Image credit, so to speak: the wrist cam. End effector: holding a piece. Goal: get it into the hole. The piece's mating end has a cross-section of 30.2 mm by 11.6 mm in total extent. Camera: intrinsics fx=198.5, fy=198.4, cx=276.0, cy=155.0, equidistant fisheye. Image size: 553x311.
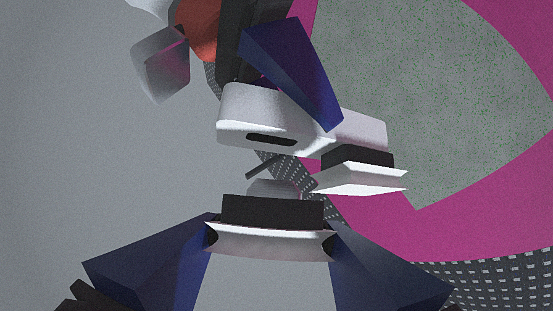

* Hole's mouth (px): (271, 139)
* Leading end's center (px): (275, 180)
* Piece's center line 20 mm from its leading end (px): (272, 216)
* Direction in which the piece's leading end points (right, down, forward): [0.07, -0.95, 0.29]
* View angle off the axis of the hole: 69.1°
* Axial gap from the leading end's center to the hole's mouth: 27 mm
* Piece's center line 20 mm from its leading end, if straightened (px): (272, 216)
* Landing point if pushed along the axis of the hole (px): (278, 136)
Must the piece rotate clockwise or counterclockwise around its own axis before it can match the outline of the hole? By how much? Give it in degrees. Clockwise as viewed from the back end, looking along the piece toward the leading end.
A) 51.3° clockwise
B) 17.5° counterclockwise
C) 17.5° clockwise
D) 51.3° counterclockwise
C
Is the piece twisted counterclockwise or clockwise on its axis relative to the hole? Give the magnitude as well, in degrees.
Counterclockwise, 17.5°
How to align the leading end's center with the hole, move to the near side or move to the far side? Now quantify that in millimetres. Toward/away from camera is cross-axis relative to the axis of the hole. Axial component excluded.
Far side, 7 mm
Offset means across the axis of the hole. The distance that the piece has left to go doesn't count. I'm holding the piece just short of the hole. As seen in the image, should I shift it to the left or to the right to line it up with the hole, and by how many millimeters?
To the left, 4 mm
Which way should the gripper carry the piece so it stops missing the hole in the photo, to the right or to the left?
It should carry it to the left.
